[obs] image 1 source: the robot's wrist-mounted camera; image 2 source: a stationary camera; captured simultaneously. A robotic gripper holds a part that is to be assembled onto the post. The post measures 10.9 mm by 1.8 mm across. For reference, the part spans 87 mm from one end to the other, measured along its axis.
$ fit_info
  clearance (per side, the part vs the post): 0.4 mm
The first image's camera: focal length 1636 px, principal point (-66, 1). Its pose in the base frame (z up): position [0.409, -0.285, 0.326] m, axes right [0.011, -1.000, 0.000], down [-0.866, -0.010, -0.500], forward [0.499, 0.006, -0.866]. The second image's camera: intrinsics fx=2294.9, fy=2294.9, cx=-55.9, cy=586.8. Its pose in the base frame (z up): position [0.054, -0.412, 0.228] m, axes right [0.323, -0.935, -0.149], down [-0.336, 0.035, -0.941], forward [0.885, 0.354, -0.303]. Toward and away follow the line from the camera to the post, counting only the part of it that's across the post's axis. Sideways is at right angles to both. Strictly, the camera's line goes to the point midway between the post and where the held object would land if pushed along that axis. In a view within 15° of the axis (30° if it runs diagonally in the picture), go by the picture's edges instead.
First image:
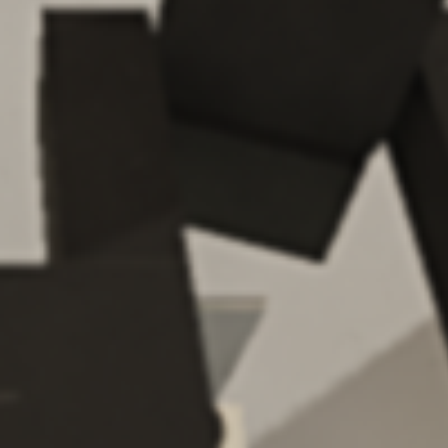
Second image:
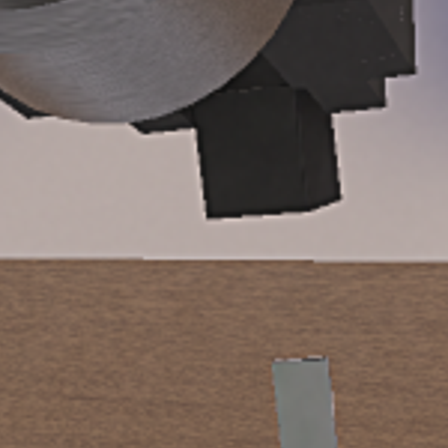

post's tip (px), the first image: (224, 301)
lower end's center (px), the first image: (236, 187)
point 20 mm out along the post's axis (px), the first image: (251, 242)
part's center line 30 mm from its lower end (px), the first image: (277, 52)
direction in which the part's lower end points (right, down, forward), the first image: [0.02, 0.54, 0.84]
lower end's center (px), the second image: (273, 210)
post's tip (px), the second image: (299, 358)
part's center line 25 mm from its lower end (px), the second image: (257, 77)
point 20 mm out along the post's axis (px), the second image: (289, 256)
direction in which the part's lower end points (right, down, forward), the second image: [0.16, 0.95, 0.26]
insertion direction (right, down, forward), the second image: [0.15, 0.94, 0.30]
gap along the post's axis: 28 mm
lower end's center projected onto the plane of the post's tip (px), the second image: (289, 355)
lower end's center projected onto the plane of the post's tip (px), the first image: (201, 275)

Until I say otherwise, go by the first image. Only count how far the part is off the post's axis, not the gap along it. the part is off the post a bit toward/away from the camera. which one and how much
away, 2 mm

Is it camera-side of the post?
No.

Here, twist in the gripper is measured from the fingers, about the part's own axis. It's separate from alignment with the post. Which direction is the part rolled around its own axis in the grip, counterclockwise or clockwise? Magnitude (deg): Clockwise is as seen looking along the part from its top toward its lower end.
clockwise, 18 degrees

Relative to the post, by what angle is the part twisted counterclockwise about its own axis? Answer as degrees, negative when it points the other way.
-18

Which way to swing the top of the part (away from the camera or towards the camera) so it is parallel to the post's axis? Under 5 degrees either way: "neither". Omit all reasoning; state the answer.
neither

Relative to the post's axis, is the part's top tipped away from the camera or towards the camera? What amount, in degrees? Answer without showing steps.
away, 2 degrees

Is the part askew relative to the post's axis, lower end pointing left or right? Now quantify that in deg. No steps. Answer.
right, 2 degrees

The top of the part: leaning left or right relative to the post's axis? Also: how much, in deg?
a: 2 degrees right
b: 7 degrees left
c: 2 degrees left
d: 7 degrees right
c

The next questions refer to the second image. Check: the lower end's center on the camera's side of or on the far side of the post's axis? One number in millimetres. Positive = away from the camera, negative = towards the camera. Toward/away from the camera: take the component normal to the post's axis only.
+4

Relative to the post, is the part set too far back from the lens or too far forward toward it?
Too far back from the lens, 4 mm.
